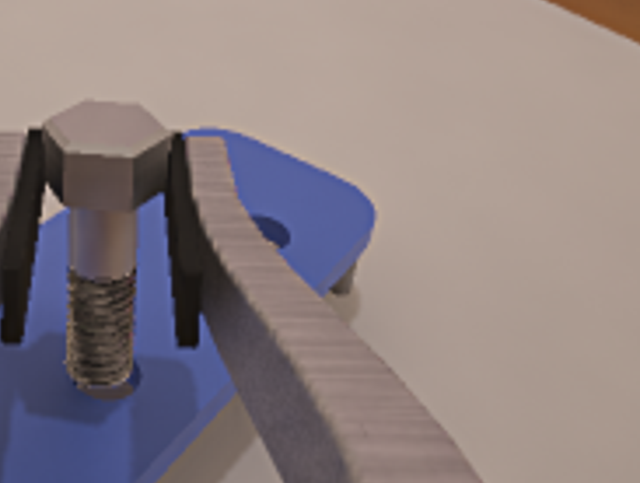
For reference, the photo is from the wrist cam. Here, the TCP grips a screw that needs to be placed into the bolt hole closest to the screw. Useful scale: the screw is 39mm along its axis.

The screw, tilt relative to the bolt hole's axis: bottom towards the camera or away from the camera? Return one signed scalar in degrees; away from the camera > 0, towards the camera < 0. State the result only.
-5

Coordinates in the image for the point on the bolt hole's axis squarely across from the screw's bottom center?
(107, 358)

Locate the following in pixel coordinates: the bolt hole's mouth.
(105, 372)

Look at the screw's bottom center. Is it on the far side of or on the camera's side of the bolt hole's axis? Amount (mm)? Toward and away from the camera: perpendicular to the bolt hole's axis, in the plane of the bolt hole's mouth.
2.1 mm to the camera's side

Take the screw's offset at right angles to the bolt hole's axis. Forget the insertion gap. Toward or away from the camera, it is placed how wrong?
Too much toward the camera

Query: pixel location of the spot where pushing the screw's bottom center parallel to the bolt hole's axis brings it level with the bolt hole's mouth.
(97, 382)

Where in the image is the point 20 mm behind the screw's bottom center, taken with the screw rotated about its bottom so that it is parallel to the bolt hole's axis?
(113, 254)

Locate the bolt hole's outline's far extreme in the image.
(109, 347)

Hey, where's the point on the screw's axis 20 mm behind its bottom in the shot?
(102, 245)

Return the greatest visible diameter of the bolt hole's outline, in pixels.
71

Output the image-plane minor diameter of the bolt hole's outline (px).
53

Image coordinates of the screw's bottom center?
(99, 367)
